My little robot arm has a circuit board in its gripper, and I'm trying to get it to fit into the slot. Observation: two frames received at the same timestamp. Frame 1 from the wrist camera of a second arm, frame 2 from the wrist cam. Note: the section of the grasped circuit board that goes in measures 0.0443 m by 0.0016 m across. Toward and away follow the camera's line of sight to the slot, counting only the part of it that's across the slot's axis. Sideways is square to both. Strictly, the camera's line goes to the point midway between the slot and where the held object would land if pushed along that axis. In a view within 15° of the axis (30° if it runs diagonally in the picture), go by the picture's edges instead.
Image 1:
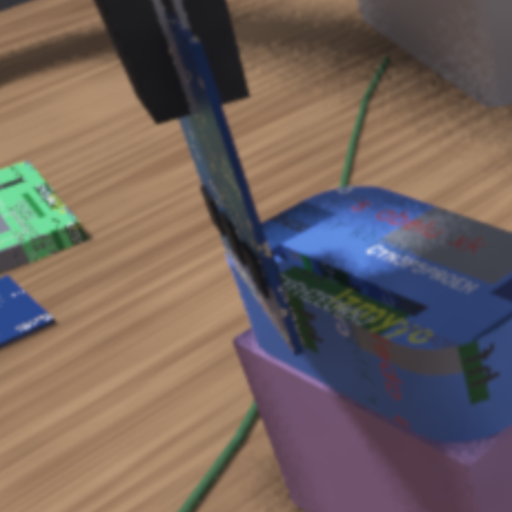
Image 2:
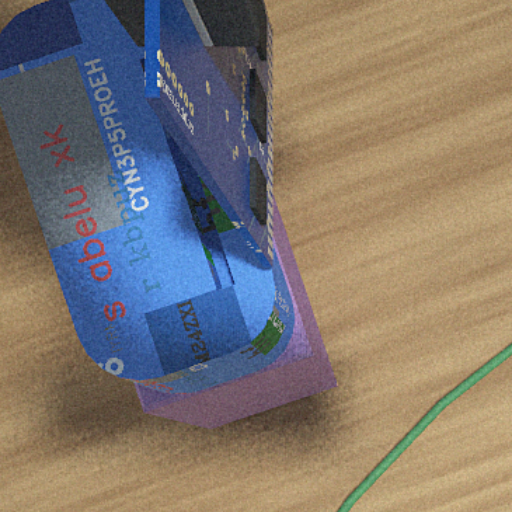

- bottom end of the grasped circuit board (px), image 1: [263, 301]
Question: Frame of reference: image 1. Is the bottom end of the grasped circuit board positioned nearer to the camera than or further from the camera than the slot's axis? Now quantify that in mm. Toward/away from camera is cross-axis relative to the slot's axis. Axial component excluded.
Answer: nearer, 5.7 mm
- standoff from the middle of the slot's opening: 3.0 mm
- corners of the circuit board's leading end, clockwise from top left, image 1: [227, 257], [235, 254], [304, 352], [295, 356]
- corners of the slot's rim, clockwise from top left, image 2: [139, 59], [157, 53], [235, 284], [217, 290]
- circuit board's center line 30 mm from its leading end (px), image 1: [211, 153]
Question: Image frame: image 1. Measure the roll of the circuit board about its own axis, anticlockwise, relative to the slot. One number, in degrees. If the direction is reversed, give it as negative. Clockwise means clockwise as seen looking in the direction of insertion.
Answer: -19
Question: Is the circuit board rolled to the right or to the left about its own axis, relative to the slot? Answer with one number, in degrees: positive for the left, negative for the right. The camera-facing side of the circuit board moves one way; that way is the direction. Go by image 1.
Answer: +19
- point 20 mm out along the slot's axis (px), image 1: [315, 185]
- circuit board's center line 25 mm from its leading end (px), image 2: [231, 63]
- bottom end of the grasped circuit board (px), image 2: [268, 148]
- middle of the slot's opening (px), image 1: [343, 277]
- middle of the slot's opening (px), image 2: [187, 171]
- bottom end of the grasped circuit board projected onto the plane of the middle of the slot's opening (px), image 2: [271, 156]
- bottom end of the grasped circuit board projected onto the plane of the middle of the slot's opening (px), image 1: [267, 314]
